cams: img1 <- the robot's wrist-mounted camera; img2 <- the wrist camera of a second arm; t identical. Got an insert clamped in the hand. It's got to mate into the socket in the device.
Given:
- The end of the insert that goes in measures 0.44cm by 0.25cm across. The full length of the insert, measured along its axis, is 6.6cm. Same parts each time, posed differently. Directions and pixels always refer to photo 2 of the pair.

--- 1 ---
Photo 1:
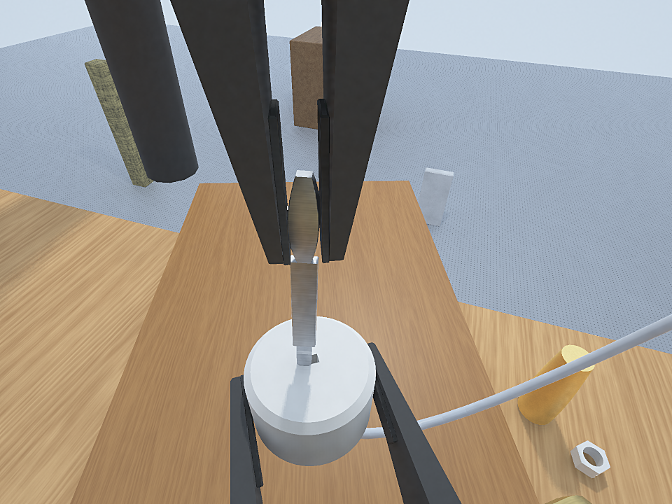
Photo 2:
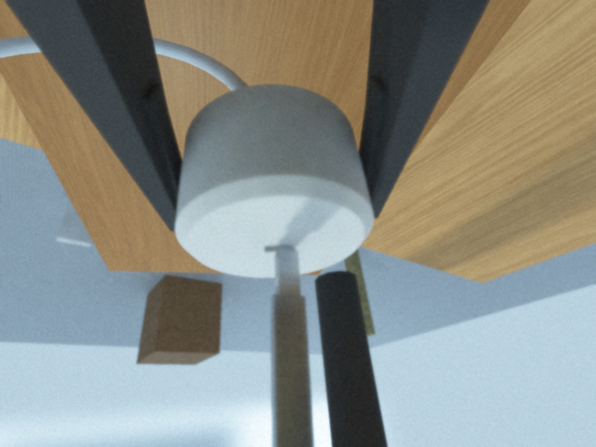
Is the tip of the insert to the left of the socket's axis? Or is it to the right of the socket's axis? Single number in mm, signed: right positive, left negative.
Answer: 2.2
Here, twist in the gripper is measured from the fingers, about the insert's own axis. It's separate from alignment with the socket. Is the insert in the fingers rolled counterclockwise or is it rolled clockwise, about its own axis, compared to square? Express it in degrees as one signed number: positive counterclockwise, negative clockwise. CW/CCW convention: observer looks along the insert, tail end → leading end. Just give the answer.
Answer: -7
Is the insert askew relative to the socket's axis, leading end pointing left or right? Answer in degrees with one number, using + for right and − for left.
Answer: 2

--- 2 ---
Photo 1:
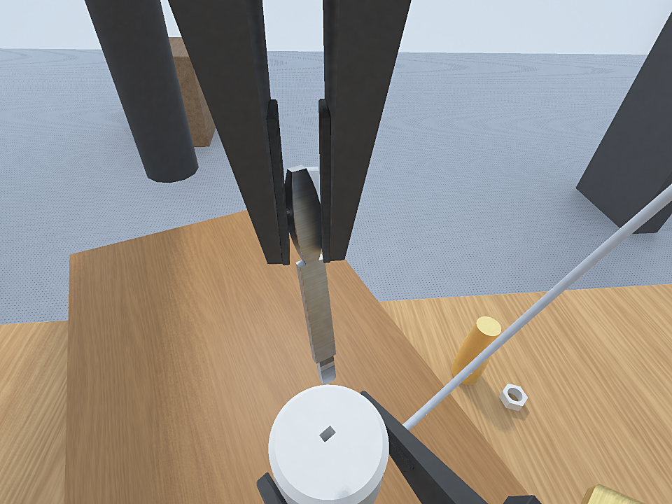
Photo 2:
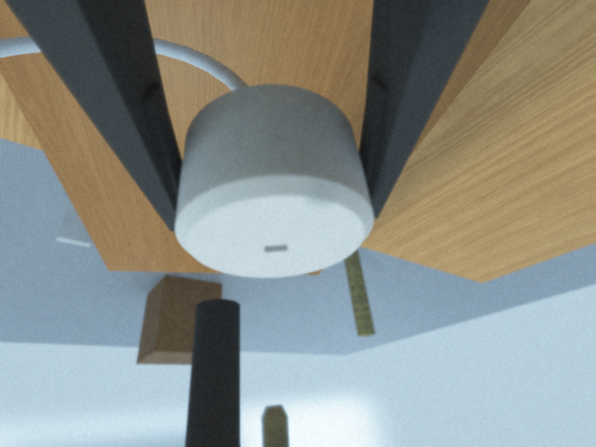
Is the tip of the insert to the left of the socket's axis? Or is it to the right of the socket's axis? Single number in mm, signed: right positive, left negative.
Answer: -2.0
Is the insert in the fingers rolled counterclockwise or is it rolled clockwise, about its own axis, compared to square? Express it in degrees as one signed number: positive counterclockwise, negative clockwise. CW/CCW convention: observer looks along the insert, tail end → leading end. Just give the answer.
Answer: 24
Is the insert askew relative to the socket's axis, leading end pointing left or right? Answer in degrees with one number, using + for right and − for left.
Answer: 1

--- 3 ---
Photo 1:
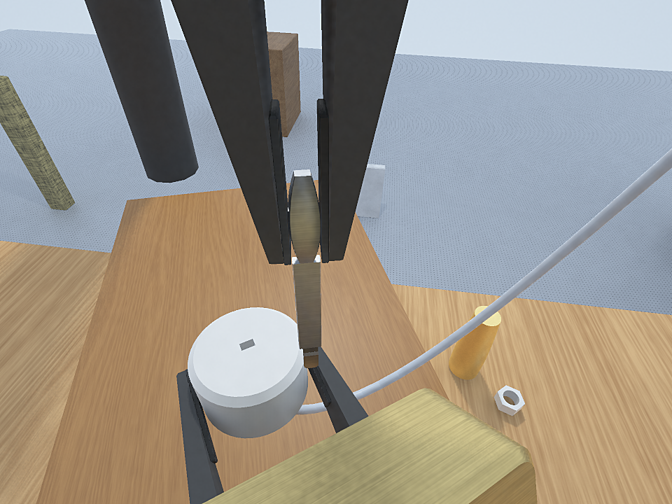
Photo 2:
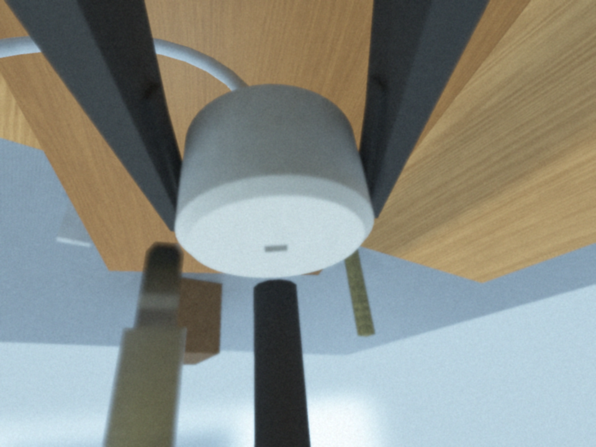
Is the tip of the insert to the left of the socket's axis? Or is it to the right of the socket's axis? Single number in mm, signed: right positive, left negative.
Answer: -17.7
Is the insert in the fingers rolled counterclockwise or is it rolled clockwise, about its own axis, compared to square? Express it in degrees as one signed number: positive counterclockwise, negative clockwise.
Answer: 4
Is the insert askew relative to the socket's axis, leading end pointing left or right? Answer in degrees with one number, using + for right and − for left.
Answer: 0

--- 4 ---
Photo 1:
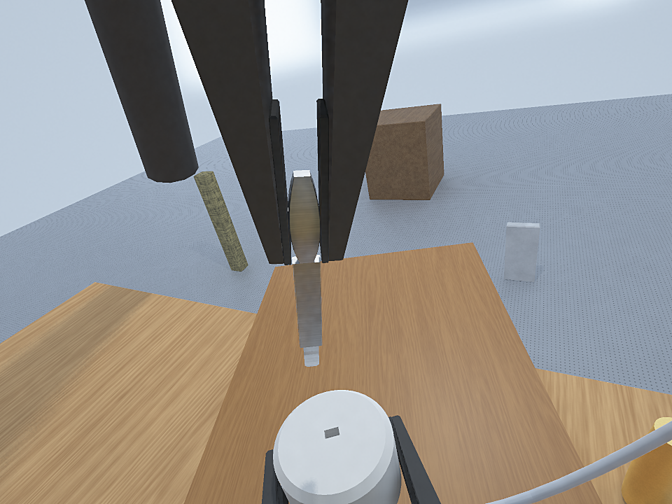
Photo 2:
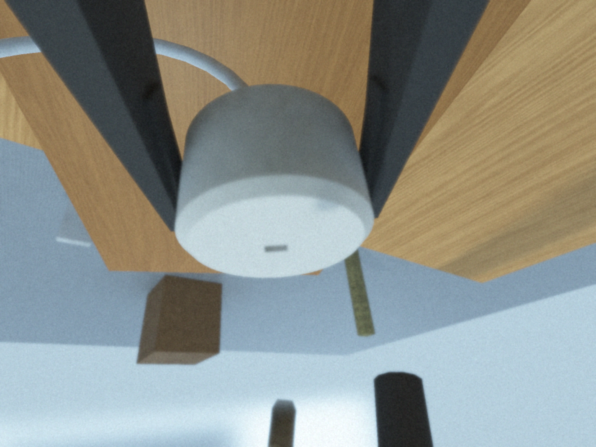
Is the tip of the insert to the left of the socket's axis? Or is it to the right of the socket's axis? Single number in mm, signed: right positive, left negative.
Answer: -0.1
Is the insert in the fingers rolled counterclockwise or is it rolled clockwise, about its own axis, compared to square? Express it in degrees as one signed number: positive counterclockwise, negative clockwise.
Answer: 2
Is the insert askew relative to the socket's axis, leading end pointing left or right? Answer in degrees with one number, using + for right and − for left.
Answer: 10
